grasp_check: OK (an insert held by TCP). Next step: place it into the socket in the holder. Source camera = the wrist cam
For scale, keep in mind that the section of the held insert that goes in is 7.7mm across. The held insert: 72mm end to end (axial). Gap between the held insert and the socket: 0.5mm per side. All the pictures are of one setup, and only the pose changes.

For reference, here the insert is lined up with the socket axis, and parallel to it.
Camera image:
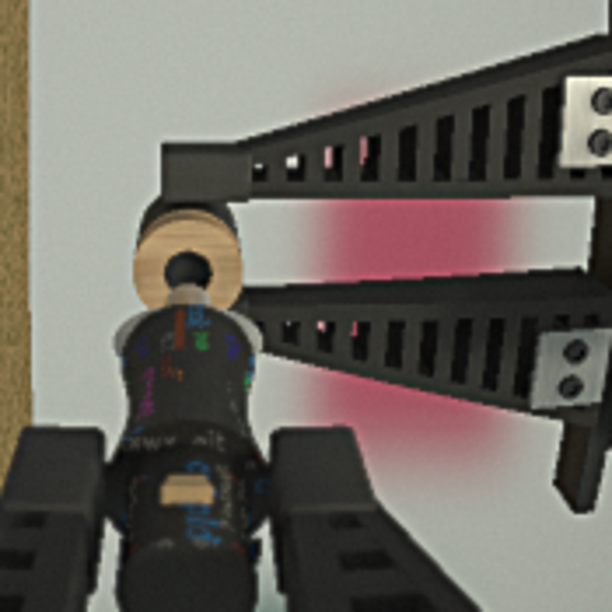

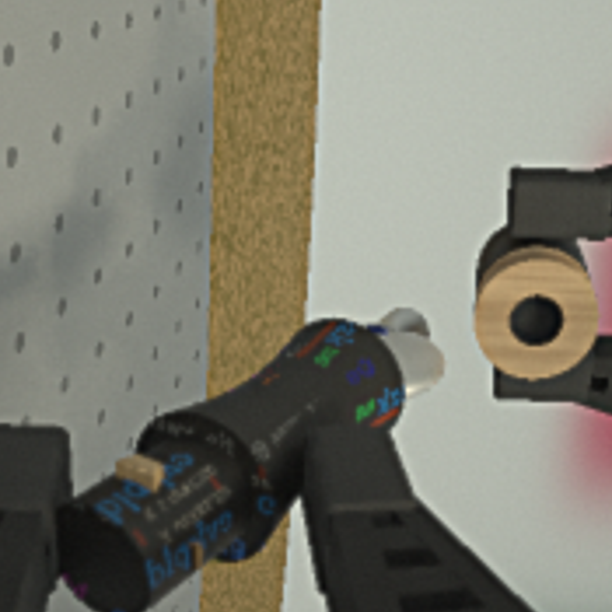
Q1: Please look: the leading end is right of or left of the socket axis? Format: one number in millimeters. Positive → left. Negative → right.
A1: +20.0
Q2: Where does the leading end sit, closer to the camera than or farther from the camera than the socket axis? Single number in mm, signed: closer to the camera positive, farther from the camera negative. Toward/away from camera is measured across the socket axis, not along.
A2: -1.7
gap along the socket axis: 1.3 mm
